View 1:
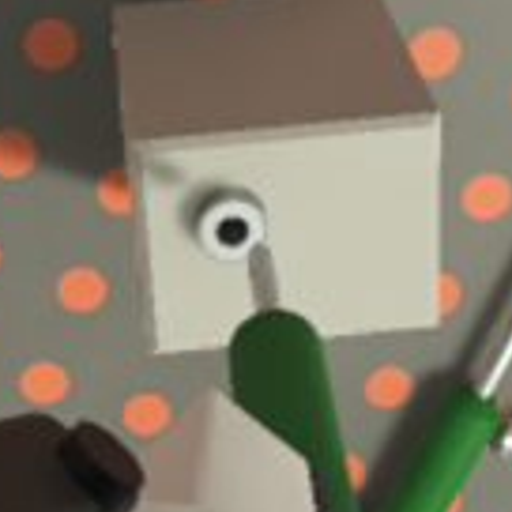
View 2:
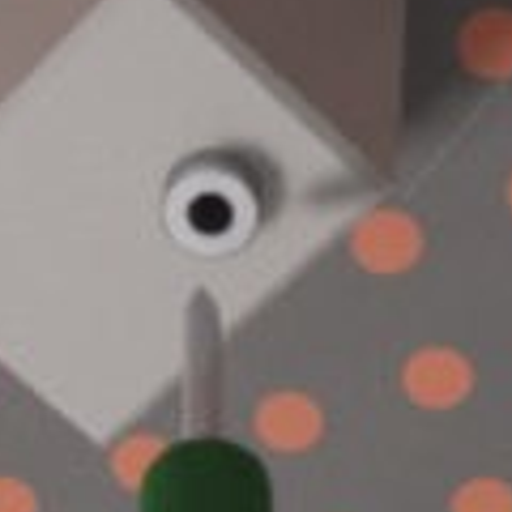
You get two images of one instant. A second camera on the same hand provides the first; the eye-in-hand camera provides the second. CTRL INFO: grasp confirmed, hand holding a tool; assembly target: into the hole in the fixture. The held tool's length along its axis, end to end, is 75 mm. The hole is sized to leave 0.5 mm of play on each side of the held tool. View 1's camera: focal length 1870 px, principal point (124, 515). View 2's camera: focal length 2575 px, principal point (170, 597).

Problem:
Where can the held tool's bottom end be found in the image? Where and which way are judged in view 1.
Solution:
(257, 242)

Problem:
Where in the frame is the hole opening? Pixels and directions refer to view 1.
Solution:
(232, 231)

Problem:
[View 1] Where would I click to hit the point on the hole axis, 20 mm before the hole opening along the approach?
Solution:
(253, 322)

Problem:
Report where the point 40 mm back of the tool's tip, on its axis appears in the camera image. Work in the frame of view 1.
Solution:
(285, 418)

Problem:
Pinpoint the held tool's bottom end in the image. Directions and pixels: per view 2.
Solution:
(201, 286)

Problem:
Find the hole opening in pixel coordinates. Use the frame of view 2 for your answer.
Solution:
(210, 214)

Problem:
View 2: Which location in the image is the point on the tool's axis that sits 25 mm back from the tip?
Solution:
(205, 477)

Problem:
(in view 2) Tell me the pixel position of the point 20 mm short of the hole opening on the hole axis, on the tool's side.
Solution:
(185, 345)

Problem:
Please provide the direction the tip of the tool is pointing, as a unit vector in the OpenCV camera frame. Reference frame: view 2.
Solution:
[0.00, -0.57, 0.82]

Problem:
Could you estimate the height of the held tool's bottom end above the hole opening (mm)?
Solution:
6.5 mm

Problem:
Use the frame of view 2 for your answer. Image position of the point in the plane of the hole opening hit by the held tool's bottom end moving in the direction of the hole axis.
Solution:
(208, 246)

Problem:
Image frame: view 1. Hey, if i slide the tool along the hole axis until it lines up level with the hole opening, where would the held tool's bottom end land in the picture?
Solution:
(250, 215)

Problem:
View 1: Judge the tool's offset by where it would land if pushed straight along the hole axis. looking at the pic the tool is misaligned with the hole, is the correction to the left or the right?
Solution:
to the left

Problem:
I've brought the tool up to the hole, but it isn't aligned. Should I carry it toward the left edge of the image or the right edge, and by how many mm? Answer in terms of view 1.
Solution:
The left edge, 2.2 mm

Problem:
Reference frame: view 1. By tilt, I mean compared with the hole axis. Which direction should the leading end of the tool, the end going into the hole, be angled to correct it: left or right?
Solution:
left

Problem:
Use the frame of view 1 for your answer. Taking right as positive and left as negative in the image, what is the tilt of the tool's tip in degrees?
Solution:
1.9°

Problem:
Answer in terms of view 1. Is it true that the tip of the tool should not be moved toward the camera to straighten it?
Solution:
No

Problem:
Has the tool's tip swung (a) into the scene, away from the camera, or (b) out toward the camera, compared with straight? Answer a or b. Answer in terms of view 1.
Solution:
a

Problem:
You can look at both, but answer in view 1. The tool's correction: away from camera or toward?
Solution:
Away from the camera.

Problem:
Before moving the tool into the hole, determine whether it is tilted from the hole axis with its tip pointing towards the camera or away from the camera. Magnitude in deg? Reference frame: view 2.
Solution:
Towards, 0.5°

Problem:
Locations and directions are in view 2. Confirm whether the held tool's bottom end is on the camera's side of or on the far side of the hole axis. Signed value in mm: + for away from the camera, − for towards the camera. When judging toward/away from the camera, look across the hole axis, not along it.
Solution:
2.5

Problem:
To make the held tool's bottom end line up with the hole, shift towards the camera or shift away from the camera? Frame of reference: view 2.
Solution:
Towards
